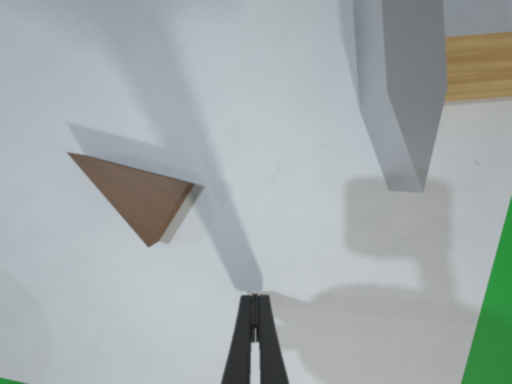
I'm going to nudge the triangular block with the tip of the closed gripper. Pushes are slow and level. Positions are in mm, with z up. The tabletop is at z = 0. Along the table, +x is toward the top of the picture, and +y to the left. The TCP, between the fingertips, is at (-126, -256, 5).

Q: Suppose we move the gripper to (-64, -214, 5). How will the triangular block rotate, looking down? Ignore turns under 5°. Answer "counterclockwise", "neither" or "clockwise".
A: counterclockwise
